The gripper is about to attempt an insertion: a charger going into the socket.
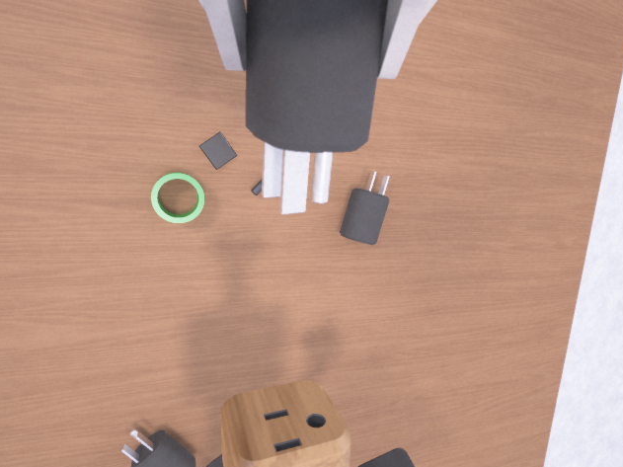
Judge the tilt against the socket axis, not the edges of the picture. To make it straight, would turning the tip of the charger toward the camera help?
Yes
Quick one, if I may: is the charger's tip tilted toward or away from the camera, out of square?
Away
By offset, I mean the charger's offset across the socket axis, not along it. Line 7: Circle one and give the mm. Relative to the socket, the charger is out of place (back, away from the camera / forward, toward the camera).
Back, away from the camera, 3 mm
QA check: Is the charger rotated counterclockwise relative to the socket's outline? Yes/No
Yes
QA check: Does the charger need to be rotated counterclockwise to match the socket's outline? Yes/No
No
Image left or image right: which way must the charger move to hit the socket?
Image right
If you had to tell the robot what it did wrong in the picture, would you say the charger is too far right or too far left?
I'd say it's too far left.
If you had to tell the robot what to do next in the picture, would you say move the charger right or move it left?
I'd say move it right.
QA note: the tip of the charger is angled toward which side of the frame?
Left
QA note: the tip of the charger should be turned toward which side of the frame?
Right
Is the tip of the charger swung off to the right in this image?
No.
